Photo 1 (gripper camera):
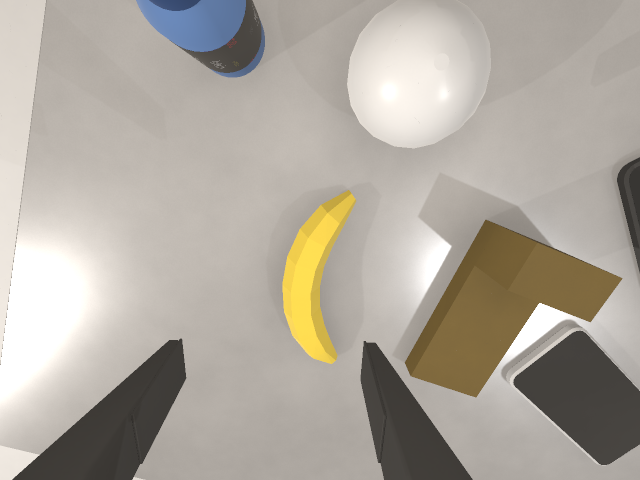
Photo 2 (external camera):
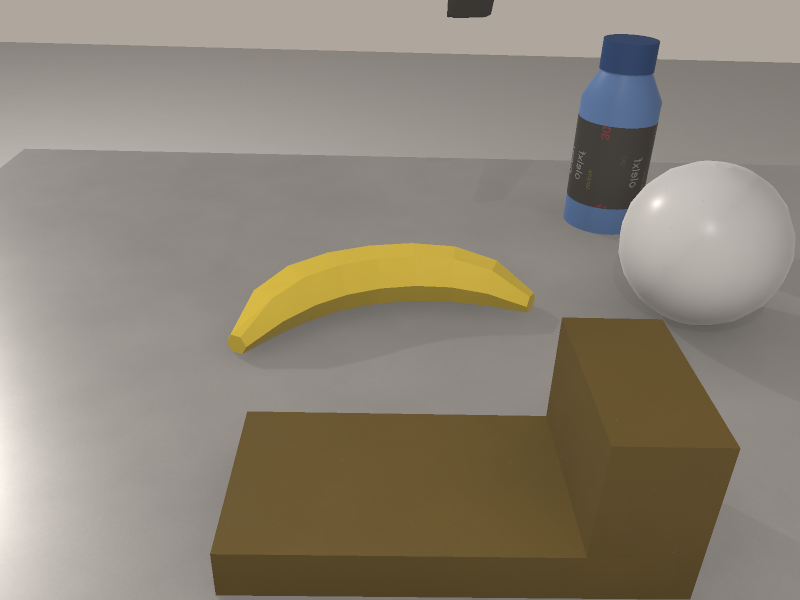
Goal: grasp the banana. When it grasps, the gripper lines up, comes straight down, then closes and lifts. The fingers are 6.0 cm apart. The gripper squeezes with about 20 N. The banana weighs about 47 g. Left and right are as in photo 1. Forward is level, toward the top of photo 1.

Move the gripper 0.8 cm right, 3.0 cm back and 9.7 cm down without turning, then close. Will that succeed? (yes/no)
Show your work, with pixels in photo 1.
Open fingertips: [257, 301] and [348, 302]
Their height above the table: 2.9 cm
Way in: clear.
Between the pads: nothing. They close 0.6 cm short of it.
Answer: no
